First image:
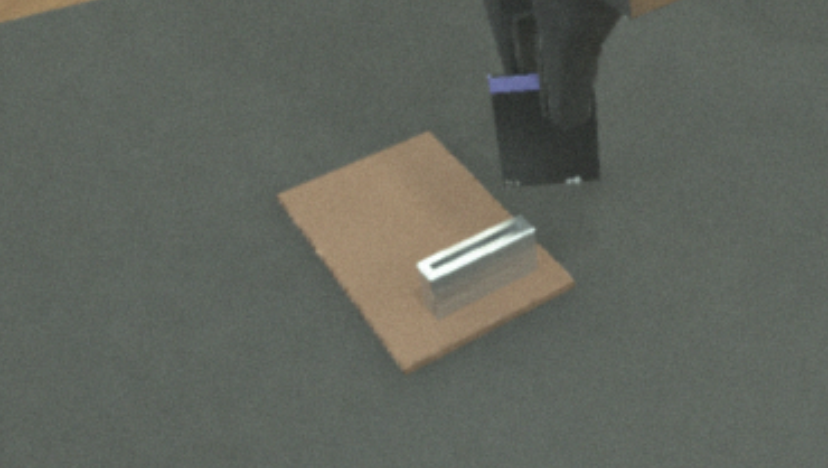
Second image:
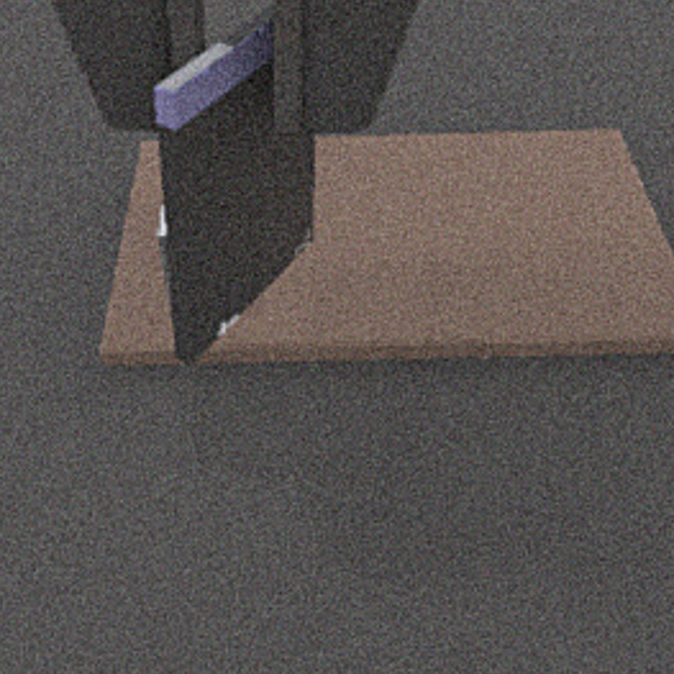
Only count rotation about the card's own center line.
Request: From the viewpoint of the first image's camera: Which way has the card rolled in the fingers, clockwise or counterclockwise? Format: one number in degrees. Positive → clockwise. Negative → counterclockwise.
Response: 32
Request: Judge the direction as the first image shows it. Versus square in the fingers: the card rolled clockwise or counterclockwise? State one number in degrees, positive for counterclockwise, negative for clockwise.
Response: -32
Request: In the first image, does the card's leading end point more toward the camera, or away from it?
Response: Away
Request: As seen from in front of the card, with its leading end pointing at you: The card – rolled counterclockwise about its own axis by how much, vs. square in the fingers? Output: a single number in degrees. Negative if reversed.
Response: 32
